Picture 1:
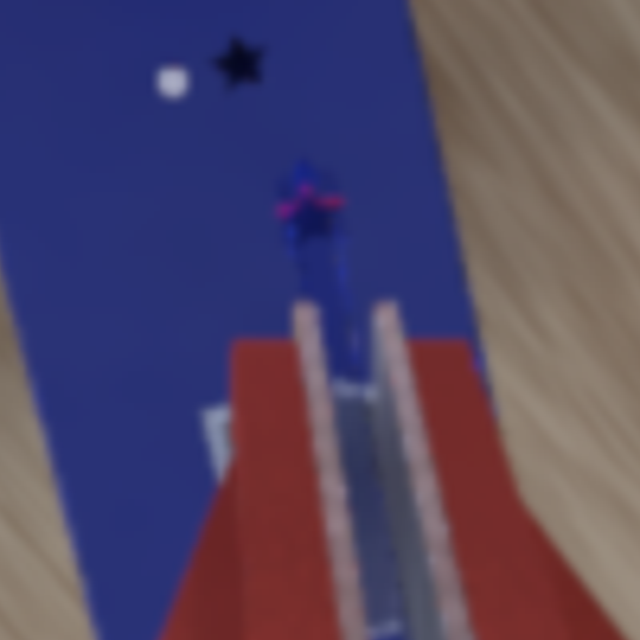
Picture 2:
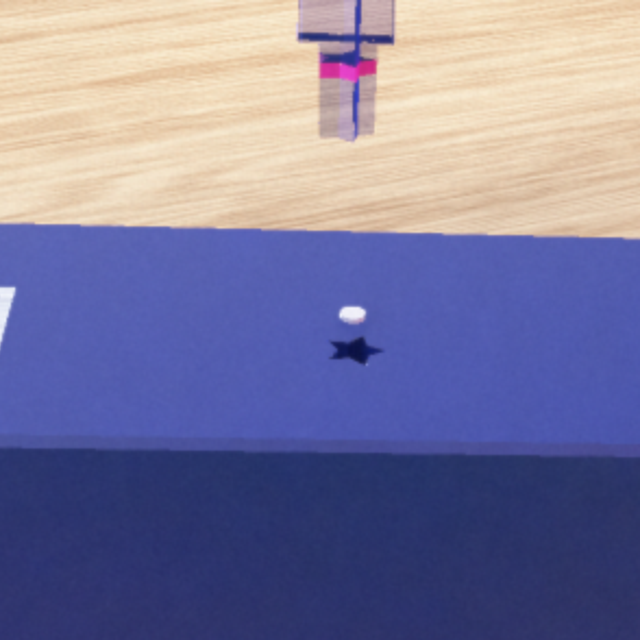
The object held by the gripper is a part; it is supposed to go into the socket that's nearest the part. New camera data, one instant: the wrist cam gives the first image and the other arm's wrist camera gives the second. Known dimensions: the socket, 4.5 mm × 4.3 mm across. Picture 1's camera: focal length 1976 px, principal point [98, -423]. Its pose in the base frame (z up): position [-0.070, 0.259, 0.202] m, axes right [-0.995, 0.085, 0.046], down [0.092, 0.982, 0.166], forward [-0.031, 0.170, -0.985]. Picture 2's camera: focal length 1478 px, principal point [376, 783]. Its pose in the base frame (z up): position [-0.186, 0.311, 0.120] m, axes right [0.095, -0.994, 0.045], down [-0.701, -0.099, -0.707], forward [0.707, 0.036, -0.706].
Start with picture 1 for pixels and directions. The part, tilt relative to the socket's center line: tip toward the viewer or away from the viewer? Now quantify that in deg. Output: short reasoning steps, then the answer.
Tip at [306, 183]
30 mm back along its center line: [355, 468]
If it were straight, that would be at [393, 457]
The difference has a component of 0.2 px toward the viewer
At about 17.66 px/mm, that's 0.2 / 17.66 = 0.0 mm
Its tail end leans asin(0.0 / 30) = 0° that way
=> 0°
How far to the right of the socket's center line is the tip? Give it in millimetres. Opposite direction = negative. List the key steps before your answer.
Tip at [306, 183], socket at [240, 64]
Gap along the axis ≈ 17.2 mm
Pushed straight in, it lands at [272, 75]
Its miss has a component of 26.7 px to the right
Scale that way ≈ 13.4 px/mm
Offset = 26.7 / 13.4 = 2.0 mm
=> 2.0
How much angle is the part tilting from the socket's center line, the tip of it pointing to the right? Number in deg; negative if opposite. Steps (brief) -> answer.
Tip at [306, 183]
30 mm back along its center line: [355, 468]
If it were straight, that would be at [393, 457]
The difference has a component of 39.9 px to the left
At about 19.54 px/mm, that's 39.9 / 19.54 = 2.0 mm
Its tail end leans asin(2.0 / 30) = 4° that way, so its tip points to the right
=> 4
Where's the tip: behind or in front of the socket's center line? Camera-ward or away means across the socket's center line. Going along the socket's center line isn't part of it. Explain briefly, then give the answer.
Picture 1: tip at [306, 183], socket at [240, 64]
Picture 2: tip at [343, 133], socket at [354, 349]
Let g be the gap along the axis, d the offset away from picture 1's camera, and s the offset to the right in picture 1
s ≈ 2.0 mm
In picture 1 it looks 8.5 mm out along the axis: 0.41 g + 0.91 d - 0.01 s = 8.5
In picture 2 it looks 14.1 mm out along the axis: 0.88 g - 0.06 d - 0.48 s = 14.1
Solving: g = 17.2 mm, d = 1.6 mm
=> behind
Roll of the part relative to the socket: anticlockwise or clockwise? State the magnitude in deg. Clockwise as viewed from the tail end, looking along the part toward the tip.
0°
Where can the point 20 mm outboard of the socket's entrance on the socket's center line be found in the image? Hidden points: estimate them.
[276, 191]
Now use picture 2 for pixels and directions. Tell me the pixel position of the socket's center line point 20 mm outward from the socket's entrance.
[364, 79]
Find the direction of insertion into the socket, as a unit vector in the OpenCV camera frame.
[-0.04, 0.71, 0.71]
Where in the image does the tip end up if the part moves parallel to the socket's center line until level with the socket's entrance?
[337, 363]
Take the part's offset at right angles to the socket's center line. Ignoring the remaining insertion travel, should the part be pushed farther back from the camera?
Yes.
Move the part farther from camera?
Yes
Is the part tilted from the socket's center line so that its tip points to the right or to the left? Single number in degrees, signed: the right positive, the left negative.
0
